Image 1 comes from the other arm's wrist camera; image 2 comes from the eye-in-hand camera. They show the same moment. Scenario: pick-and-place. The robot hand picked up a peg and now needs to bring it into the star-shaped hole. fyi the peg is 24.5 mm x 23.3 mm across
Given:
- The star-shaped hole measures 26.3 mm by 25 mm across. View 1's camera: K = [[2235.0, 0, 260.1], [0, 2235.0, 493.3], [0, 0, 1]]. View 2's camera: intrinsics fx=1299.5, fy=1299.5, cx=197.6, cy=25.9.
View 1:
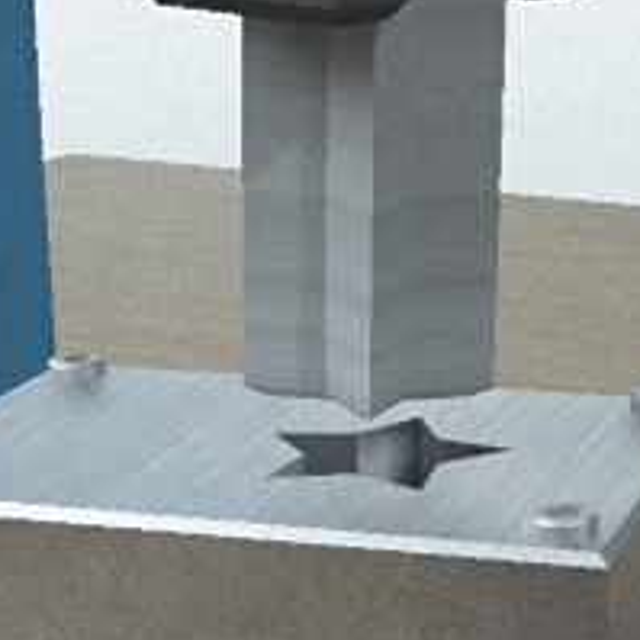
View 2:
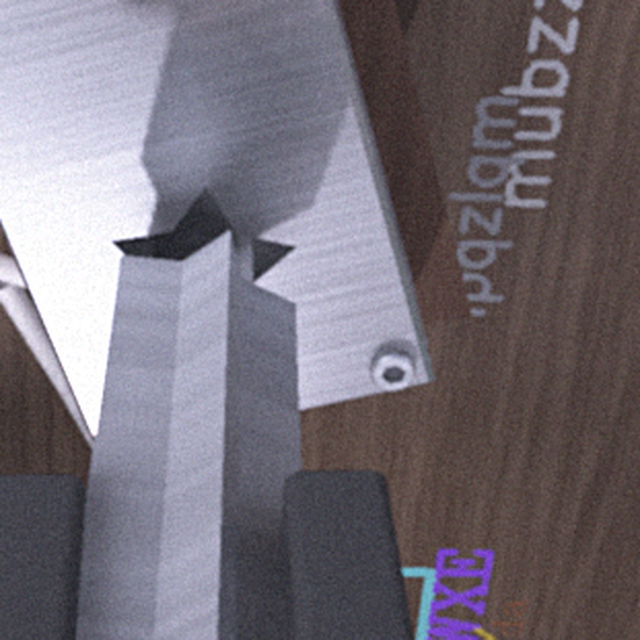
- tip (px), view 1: [367, 385]
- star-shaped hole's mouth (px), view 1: [378, 452]
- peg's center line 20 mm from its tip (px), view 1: [370, 190]
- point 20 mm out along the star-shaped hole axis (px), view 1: [372, 257]
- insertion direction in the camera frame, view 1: [0.04, 0.95, 0.30]
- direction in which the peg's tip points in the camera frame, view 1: [0.00, 0.93, 0.37]
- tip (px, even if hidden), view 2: [200, 294]
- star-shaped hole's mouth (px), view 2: [202, 268]
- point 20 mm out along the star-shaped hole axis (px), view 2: [201, 364]
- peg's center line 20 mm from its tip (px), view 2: [193, 406]
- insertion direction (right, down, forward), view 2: [0.01, -0.44, 0.90]
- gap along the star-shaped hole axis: 7 mm
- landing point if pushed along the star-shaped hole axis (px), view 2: [200, 263]
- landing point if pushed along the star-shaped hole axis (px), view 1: [369, 452]
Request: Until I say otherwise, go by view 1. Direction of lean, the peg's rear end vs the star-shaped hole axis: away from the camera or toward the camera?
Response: toward
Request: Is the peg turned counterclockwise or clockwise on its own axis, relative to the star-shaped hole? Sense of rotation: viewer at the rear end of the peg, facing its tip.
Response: clockwise
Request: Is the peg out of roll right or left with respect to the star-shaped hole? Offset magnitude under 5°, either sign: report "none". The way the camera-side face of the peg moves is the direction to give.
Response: left
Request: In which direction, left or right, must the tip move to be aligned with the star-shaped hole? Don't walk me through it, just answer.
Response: right
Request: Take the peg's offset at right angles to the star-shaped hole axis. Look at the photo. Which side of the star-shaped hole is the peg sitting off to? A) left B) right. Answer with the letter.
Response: A
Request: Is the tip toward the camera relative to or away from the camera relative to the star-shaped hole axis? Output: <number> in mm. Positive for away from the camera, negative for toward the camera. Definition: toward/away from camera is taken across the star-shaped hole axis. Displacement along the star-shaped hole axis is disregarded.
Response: 0
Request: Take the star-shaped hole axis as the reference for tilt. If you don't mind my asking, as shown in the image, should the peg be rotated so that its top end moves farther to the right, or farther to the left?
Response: Its top end should move 2.5° farther to the left.
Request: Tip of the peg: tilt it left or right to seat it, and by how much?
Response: Right by 2.5°
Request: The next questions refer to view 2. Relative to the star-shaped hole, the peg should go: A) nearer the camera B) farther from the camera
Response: B
